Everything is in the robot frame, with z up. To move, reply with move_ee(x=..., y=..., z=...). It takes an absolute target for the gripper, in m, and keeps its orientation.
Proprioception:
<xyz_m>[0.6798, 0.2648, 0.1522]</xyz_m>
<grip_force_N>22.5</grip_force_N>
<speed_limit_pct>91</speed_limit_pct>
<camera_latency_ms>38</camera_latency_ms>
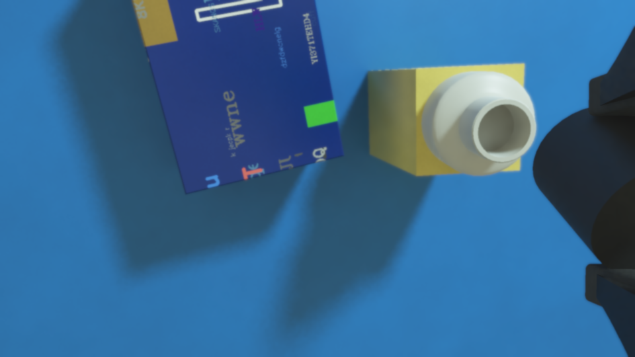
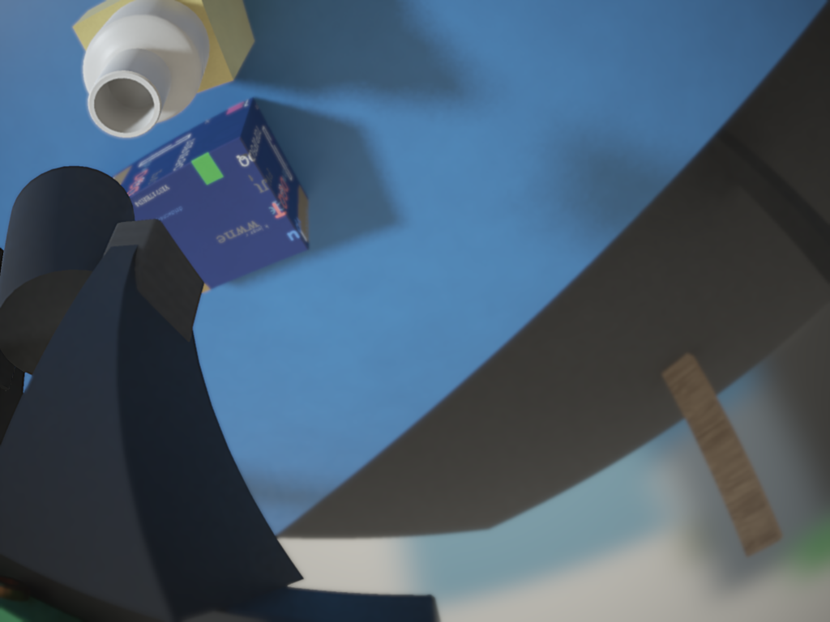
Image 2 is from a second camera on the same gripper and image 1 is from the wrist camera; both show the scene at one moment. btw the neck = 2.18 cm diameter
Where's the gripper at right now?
[0.6798, 0.2648, 0.1522]
